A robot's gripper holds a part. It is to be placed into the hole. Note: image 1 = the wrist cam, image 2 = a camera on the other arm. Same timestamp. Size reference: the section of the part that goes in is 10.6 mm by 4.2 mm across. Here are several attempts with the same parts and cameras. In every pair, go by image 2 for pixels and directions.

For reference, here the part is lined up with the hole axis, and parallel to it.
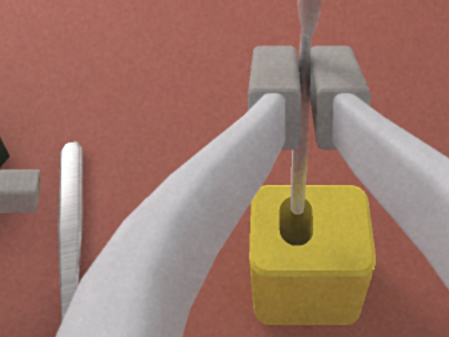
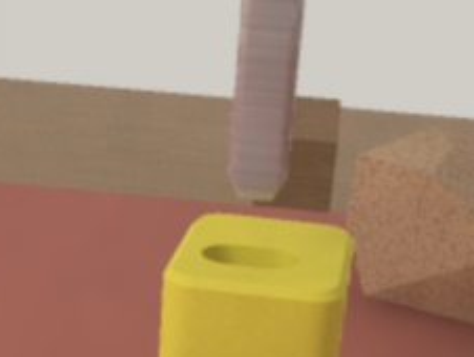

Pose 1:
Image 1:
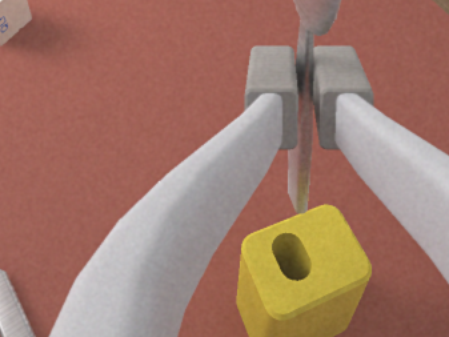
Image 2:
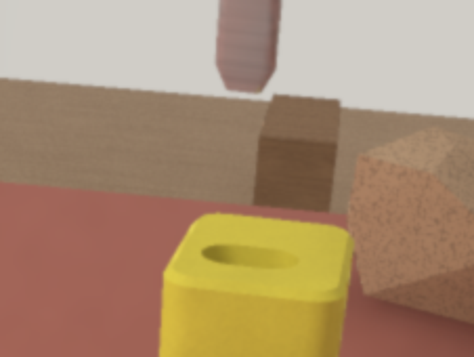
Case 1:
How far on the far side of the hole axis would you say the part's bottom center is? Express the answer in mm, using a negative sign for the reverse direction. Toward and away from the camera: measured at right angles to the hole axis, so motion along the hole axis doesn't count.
+0.9
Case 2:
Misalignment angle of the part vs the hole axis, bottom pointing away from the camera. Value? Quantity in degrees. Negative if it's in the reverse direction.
+6
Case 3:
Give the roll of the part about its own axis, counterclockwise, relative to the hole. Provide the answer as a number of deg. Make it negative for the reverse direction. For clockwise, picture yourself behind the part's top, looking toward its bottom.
-5
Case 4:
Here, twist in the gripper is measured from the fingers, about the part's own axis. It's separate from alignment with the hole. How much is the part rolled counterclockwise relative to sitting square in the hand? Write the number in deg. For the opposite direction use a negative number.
+20
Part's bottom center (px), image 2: (243, 90)
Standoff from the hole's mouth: 28.9 mm

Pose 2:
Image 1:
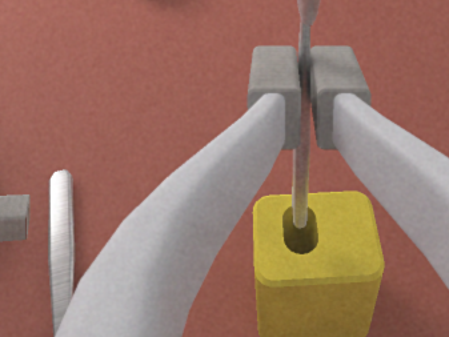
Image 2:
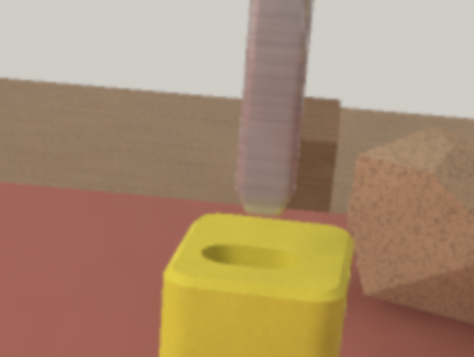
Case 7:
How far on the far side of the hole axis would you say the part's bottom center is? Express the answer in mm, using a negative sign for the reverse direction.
-0.9
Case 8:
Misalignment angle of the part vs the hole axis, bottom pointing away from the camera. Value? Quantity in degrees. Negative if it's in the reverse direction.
0
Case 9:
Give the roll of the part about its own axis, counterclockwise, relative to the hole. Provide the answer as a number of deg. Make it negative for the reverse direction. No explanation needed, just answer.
0
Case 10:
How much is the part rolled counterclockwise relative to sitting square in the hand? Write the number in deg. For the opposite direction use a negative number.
+3
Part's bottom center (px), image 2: (263, 212)
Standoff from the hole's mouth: 8.6 mm

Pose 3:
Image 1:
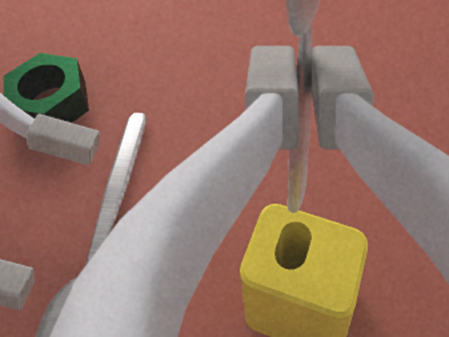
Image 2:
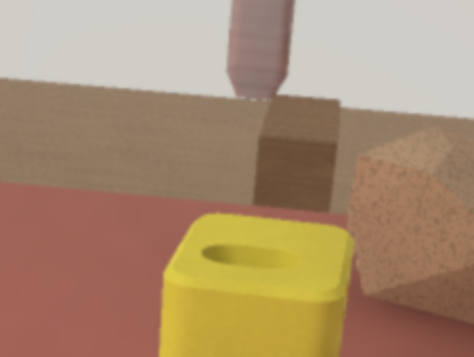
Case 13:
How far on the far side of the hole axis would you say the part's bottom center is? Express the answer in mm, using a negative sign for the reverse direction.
0.0
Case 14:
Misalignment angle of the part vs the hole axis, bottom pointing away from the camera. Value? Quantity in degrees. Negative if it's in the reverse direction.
0
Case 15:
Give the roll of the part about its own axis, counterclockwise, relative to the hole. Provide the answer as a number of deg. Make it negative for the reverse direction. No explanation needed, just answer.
0
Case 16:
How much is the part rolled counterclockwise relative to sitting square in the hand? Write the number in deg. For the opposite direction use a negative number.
-19
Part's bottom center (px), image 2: (254, 97)
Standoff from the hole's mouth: 28.0 mm
